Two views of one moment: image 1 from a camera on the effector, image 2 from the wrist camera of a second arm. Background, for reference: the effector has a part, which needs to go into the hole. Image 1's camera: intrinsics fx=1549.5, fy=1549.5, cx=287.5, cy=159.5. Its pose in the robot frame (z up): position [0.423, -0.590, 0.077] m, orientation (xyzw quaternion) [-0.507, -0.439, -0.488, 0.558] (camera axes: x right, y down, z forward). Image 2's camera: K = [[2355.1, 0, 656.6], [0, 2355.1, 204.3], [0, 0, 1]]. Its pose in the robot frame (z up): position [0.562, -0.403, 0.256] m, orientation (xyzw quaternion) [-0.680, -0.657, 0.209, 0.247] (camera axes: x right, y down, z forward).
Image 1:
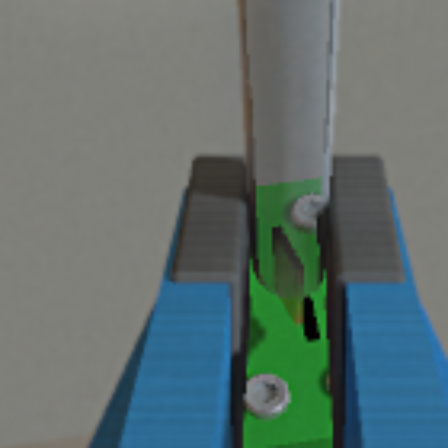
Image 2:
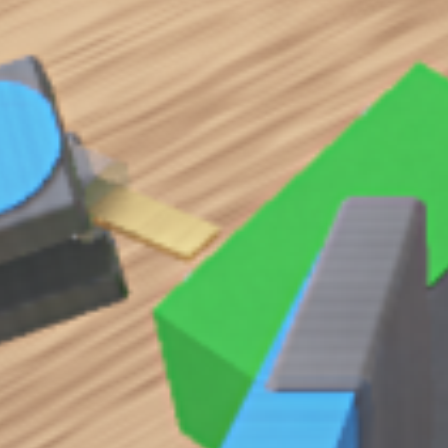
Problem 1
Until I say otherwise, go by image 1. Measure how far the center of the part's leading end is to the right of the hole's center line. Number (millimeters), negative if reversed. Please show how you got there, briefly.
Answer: Tip at [287, 304], hole at [308, 318]
Gap along the axis ≈ 7.0 mm
Pushed straight in, it lands at [288, 340]
Its miss has a component of 20.6 px to the left
Scale that way ≈ 9.32 px/mm
Offset = 20.6 / 9.32 = 2.2 mm
Answer: -2.2
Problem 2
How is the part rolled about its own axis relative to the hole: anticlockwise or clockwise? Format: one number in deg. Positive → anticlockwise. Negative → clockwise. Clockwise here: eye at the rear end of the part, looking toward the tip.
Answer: 17
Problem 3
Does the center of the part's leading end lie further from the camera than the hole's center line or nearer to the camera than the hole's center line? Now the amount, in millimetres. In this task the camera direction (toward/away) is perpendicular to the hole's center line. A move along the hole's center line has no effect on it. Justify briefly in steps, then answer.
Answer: Image 1: tip at [287, 304], hole at [308, 318]
Image 2: tip at [205, 245], hole at [281, 249]
Let g be the gap along the axis, d the offset away from image 1's camera, and s the offset to the right in image 1
s ≈ -2.2 mm
In image 1 it looks 1.5 mm out along the axis: 0.54 g + 0.84 d + 0.01 s = 1.5
In image 2 it looks 5.7 mm out along the axis: 0.89 g - 0.13 d + 0.43 s = 5.7
Solving: g = 7.1 mm, d = -2.7 mm
Answer: Nearer, 2.7 mm
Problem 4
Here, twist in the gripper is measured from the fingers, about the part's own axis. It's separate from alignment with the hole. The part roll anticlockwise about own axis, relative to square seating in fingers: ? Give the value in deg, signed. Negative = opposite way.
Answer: 27
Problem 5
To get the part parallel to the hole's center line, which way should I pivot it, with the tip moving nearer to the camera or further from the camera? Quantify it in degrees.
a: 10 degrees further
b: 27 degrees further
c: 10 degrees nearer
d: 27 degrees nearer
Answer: c
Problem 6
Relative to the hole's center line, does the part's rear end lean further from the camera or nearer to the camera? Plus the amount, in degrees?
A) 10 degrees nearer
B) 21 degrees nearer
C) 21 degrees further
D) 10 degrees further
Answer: A
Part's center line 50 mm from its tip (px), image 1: [287, 39]
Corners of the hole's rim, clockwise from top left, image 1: [296, 297], [311, 295], [321, 340], [306, 342]
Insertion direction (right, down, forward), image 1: [0.01, 0.63, 0.78]
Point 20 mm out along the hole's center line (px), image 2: [110, 138]
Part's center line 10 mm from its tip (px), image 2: [108, 204]
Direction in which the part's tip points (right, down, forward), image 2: [0.90, 0.35, -0.26]
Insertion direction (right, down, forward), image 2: [0.81, 0.49, -0.33]
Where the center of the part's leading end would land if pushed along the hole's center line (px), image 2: [265, 285]
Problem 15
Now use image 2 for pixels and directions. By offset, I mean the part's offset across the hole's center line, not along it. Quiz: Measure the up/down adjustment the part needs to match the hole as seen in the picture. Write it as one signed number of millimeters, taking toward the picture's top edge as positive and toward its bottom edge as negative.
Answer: +3.3 mm
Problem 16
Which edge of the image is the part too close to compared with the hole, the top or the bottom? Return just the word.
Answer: bottom
